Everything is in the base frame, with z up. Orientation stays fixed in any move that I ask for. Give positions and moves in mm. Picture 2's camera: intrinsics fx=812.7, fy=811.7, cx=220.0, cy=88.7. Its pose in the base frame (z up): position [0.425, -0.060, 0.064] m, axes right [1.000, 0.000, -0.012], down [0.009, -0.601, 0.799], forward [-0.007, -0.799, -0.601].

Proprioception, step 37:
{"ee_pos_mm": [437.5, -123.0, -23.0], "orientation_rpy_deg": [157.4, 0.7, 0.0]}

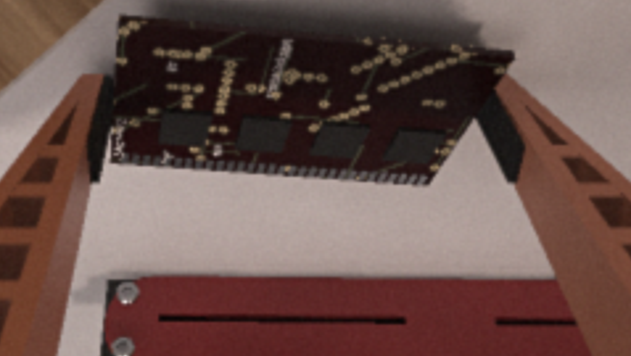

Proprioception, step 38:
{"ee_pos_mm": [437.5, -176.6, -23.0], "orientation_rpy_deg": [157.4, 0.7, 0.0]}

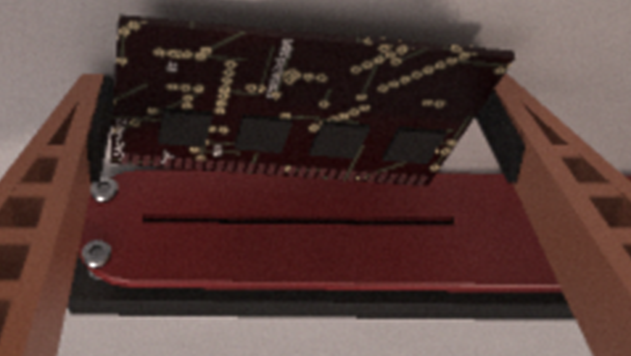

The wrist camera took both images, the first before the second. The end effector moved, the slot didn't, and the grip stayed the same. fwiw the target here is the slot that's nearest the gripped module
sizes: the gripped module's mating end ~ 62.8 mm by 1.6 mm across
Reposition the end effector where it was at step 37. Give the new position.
[437.5, -123.0, -23.0]

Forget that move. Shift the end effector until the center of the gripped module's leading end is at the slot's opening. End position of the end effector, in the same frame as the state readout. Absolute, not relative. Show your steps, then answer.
Now at [437.5, -176.6, -23.0]
Move by [5.7, -11.4, 4.2]
x: 437.5 + 5.7 = 443.2
y: -176.6 - 11.4 = -188.0
z: -23.0 + 4.2 = -18.8
Answer: [443.2, -188.0, -18.8]
